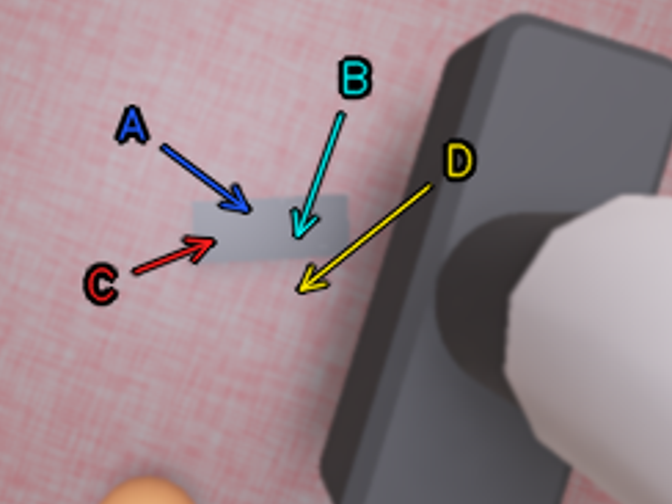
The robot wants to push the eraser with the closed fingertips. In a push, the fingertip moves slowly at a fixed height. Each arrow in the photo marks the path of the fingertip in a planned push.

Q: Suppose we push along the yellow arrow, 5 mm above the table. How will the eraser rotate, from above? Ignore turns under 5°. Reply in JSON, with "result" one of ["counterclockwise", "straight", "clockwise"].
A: {"result": "clockwise"}
